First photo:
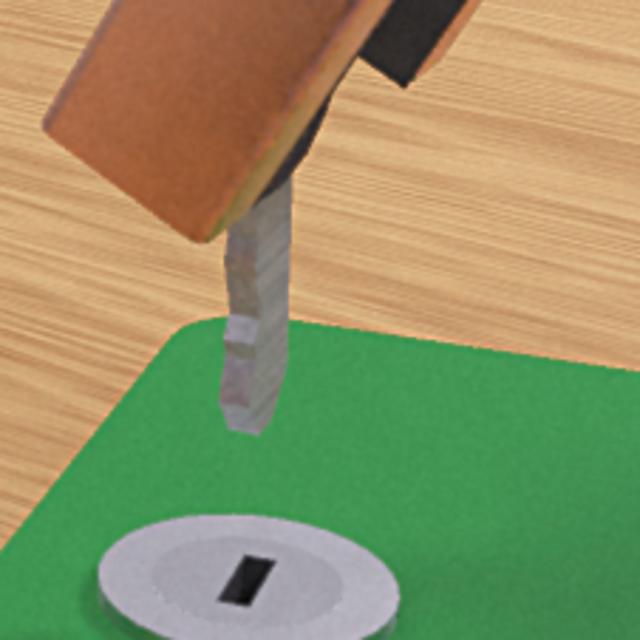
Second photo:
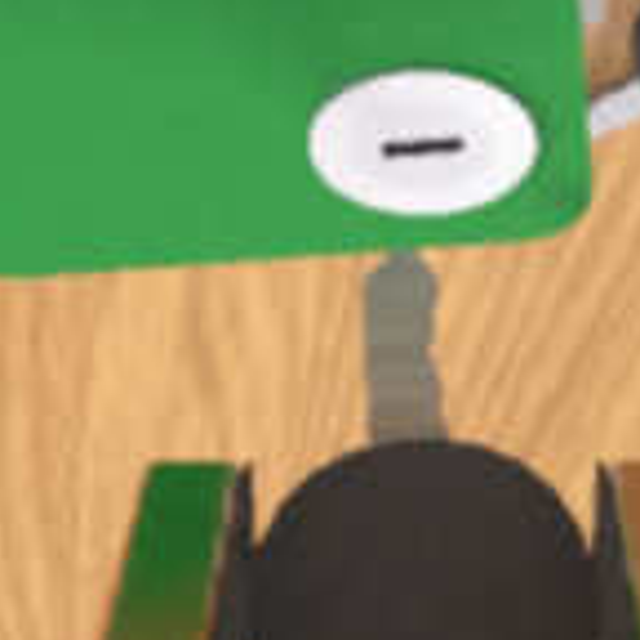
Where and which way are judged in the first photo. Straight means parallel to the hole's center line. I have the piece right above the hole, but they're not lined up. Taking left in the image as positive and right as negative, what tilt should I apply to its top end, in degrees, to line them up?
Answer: -3°

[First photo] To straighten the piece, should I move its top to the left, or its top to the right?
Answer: Top to the right

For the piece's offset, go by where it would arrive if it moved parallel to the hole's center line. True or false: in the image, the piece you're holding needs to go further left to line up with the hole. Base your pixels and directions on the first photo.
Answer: False

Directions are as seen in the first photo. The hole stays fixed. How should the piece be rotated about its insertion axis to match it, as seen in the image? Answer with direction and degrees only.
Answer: counterclockwise 7 degrees

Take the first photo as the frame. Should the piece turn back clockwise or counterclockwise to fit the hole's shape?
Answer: counterclockwise

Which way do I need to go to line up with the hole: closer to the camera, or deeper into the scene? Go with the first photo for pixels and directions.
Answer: Closer to the camera.

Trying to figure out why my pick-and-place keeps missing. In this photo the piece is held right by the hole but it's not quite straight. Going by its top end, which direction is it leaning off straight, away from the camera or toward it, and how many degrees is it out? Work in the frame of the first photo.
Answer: Toward the camera, 3°
